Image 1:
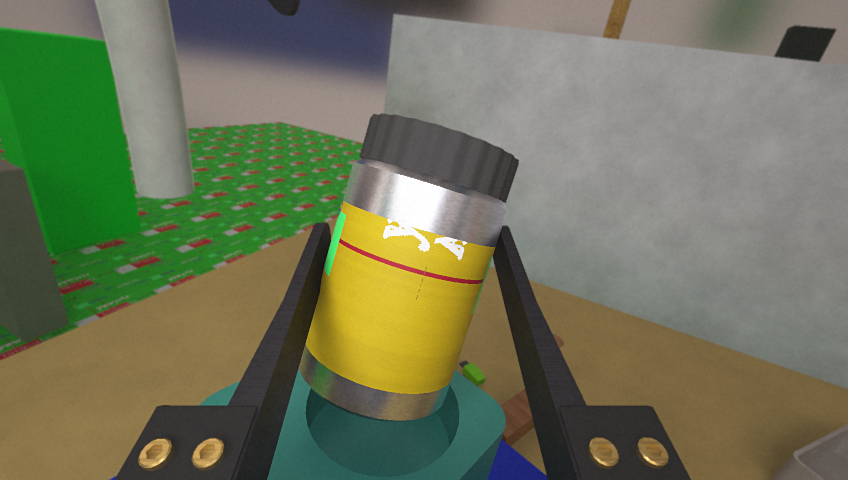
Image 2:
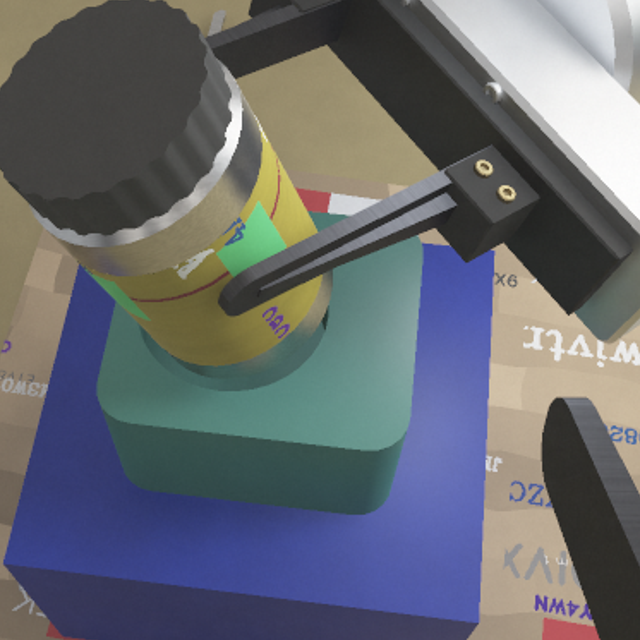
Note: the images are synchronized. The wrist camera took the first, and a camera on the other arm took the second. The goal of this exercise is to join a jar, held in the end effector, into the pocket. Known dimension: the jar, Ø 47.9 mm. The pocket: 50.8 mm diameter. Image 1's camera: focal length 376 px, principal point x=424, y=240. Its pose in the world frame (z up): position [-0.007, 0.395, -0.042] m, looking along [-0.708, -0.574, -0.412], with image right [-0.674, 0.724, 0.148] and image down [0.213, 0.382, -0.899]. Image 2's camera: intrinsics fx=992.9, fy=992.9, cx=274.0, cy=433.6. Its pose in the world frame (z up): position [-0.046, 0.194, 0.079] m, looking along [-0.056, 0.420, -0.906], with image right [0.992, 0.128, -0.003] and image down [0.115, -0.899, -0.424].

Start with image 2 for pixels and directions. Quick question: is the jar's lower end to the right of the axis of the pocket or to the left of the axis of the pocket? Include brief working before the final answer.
Lower end at x=244, y=296, pocket at x=233, y=306
Gap along the axis ≈ 10.9 mm
Pushed straight in, it lands at x=245, y=318
Its miss has a component of 11.8 px right
Scale that way ≈ 3.79 px/mm
Offset = 11.8 / 3.79 = 3.1 mm
Answer: right

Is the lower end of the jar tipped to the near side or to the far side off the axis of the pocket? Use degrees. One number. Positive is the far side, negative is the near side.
1

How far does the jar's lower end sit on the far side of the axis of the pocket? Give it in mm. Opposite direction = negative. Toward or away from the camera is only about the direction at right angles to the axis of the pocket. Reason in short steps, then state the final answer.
Image 2: lower end at x=244, y=296, pocket at x=233, y=306
Image 1: lower end at x=372, y=377, pocket at x=384, y=402
Let g be the gap along the axis, d the offset away from image 2's camera, and s the offset to the right in image 2
s ≈ 3.1 mm
In image 2 it looks 2.4 mm out along the axis: 0.54 g + 0.84 d - 0.01 s = 2.4
In image 1 it looks 6.8 mm out along the axis: 0.67 g - 0.38 d - 0.64 s = 6.8
Solving: g = 10.8 mm, d = -4.1 mm
Answer: -4.1

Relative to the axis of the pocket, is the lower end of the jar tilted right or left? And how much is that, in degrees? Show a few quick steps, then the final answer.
Lower end at x=244, y=296
50 mm back along its center line: x=158, y=181
If it were straight, that would be at x=237, y=163
The difference has a component of 79.6 px left
At about 4.8 px/mm, that's 79.6 / 4.8 = 16.6 mm
Its top leans asin(16.6 / 50) = 19° that way, so its lower end points right
Answer: right, 19°
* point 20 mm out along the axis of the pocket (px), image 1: x=391, y=356
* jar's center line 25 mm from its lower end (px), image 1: x=394, y=305
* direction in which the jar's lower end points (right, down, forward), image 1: [-0.29, 0.95, 0.11]
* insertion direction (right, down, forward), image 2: [0.00, 0.42, 0.91]
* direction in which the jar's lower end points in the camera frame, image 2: [0.33, 0.36, 0.87]
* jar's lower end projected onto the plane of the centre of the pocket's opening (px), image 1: x=369, y=401
